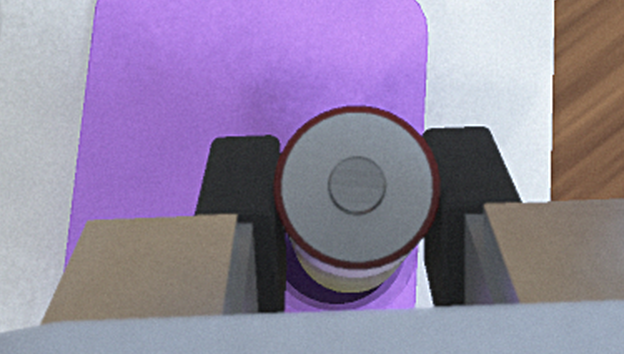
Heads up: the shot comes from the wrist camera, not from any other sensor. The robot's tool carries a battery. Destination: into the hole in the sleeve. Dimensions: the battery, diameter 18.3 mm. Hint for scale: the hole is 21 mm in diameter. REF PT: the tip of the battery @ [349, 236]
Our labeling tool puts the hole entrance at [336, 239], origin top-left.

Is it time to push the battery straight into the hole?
Not yet. Swing the battery's top 5° to the right and 4° toward the top of the picture, pivoting on its lower end. Move the battery 0.2 cm to the left. Then guide it straight in.
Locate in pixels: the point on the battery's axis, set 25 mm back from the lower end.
[352, 221]
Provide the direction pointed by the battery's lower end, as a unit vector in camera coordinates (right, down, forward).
[0.03, 0.16, 0.99]
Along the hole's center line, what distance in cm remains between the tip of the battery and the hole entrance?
Hard to tell from nearly end-on: about 0 to 0.6 cm. A side view would help.
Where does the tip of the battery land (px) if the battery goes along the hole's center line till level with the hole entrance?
[348, 239]
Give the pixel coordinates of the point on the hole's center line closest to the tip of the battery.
[337, 236]
